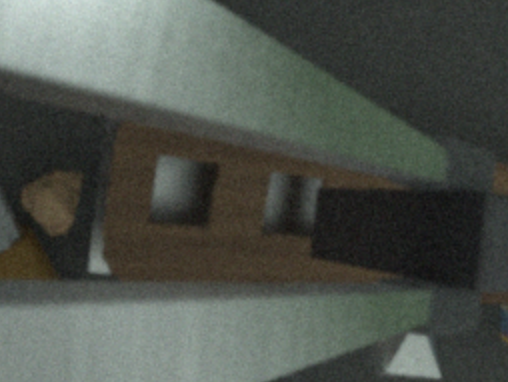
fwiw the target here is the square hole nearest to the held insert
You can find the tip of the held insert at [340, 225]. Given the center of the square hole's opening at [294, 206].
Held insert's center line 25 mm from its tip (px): [391, 231]
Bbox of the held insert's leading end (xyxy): [312, 193, 368, 256]
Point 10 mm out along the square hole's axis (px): [308, 212]
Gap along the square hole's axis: 27.3 mm
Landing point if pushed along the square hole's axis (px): [300, 209]
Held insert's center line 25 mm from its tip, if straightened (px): [389, 245]

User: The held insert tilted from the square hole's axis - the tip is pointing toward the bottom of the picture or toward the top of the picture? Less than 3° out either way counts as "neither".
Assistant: Down

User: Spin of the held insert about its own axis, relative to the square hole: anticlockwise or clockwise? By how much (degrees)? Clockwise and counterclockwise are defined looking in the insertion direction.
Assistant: 0°

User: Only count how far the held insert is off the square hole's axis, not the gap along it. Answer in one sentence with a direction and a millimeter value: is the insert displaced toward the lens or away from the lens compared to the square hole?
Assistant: It is displaced 2.0 mm away from the lens.

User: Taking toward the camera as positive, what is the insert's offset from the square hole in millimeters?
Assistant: -2.0 mm
